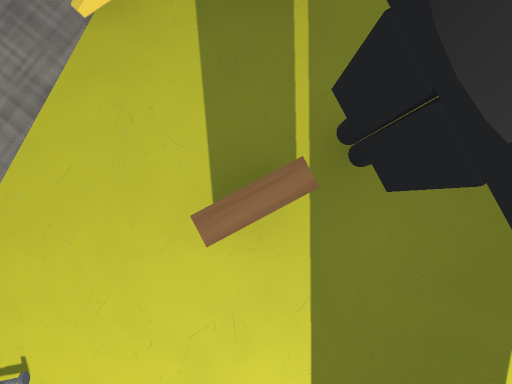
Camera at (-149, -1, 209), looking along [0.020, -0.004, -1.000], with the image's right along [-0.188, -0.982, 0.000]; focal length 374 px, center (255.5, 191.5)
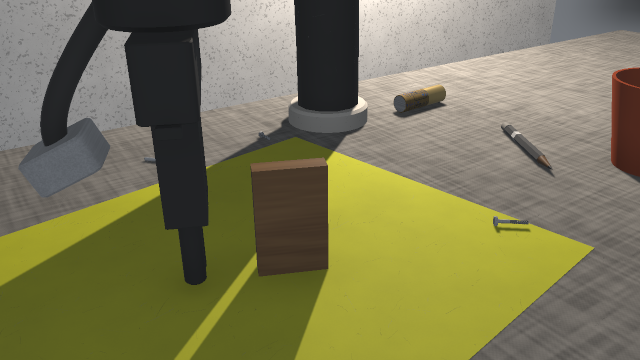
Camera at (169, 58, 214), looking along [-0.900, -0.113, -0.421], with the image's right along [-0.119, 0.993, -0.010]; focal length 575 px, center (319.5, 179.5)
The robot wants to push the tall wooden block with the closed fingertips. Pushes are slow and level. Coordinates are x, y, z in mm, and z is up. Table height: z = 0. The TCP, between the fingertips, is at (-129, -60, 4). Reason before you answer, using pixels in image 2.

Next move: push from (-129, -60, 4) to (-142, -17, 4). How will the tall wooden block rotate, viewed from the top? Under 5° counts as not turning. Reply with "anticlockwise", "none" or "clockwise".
Center of mass: (290, 218)
Path: (196, 274) to (265, 266)
Looking along the push, its line passes 2 mm right of the center of mass.
That leaves almost no lever to turn it.
Answer: none
